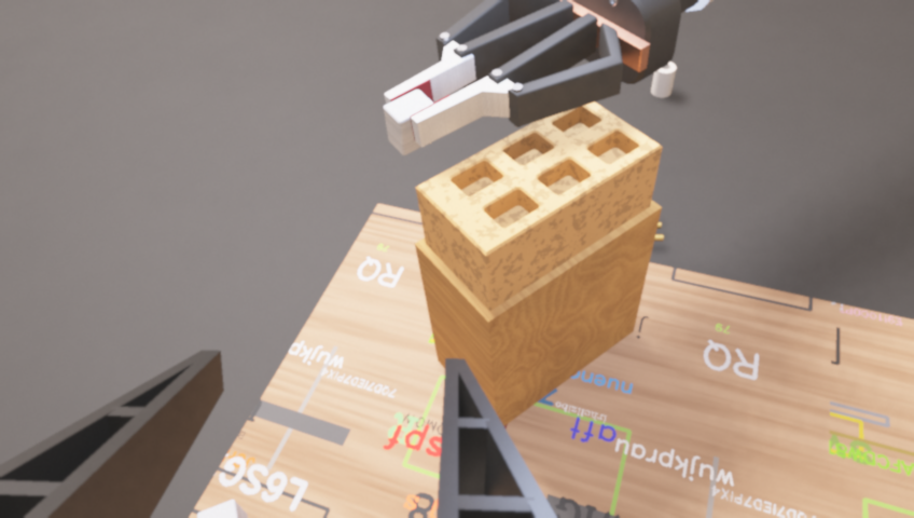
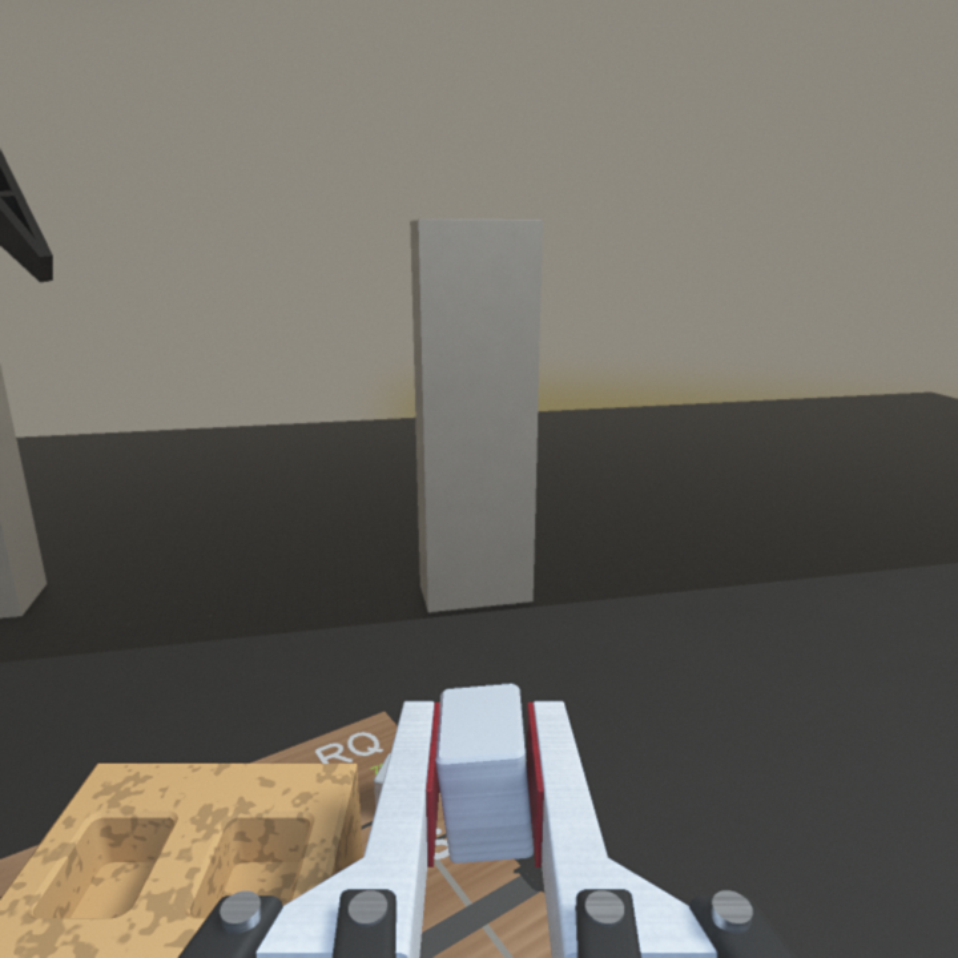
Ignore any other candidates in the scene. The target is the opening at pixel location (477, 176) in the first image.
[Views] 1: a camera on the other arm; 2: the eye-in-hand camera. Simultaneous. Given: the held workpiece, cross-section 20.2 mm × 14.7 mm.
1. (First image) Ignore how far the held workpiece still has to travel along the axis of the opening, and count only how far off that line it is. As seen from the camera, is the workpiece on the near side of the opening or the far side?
far
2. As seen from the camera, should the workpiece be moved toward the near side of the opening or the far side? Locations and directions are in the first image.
near
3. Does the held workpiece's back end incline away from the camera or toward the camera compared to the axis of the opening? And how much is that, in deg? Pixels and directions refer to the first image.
5° toward
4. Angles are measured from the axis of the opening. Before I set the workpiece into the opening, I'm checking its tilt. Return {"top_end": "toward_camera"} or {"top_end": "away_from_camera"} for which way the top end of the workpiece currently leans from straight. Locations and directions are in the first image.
{"top_end": "toward_camera"}
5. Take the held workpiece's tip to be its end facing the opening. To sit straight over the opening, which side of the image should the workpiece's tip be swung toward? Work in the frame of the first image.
Right
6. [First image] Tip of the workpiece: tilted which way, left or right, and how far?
3° to the left
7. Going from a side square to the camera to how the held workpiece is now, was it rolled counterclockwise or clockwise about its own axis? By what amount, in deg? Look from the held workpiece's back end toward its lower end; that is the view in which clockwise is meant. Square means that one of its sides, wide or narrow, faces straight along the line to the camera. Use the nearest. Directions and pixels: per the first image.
29° counterclockwise
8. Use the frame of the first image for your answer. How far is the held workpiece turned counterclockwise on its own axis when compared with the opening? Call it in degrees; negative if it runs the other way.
0
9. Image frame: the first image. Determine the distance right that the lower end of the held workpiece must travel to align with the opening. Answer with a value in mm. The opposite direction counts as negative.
28
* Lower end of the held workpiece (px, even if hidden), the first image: [412, 139]
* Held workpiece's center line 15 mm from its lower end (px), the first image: [410, 116]
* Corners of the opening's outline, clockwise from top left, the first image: [448, 178], [484, 158], [505, 175], [468, 196]
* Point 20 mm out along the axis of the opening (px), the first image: [474, 143]
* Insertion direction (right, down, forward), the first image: [0.08, 0.64, 0.76]
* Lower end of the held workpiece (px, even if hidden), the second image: [491, 818]
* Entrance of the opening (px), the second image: [253, 860]
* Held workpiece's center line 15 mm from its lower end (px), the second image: [483, 751]
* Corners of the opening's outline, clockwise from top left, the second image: [228, 813], [312, 813], [283, 914], [185, 914]
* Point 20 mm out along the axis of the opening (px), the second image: [241, 765]
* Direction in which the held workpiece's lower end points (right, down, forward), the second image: [0.10, 0.94, 0.32]
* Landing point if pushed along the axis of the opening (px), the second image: [491, 822]
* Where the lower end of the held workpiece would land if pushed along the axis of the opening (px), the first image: [412, 140]
